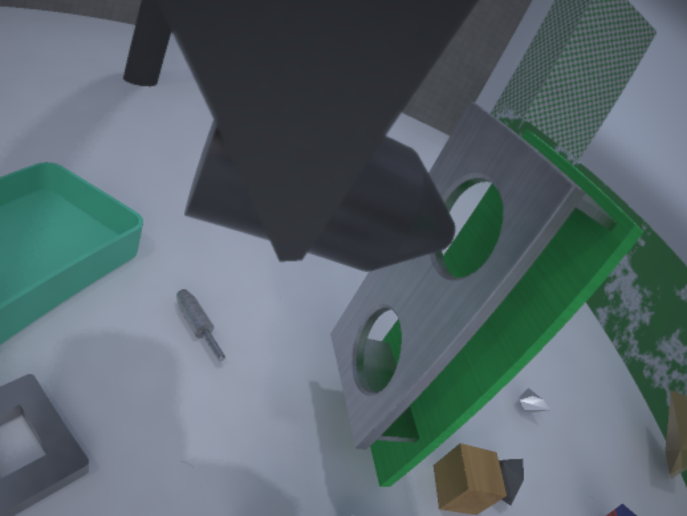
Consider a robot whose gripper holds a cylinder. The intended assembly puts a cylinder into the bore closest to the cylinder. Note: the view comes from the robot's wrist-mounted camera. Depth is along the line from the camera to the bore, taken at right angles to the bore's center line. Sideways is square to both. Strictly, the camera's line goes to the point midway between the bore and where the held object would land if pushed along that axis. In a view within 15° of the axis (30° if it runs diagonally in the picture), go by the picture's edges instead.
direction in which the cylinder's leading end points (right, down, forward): [0.92, 0.23, 0.30]
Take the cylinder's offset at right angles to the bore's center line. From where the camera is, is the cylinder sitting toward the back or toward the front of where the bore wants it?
front
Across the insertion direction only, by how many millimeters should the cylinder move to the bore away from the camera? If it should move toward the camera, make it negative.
+17.4 mm
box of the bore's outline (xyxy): [430, 176, 500, 276]
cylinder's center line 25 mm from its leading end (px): [359, 198]
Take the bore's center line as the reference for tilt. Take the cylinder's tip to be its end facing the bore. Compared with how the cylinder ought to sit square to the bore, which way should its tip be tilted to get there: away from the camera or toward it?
Away from the camera
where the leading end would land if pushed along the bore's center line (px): [493, 254]
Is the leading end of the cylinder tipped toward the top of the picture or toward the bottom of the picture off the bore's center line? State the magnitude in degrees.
3 degrees down
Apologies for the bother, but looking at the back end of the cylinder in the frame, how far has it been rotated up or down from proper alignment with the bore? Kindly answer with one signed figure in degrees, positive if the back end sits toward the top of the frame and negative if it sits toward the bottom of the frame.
+3°
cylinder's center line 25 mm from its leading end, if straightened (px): [358, 204]
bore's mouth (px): [462, 225]
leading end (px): [444, 234]
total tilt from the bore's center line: 3 degrees
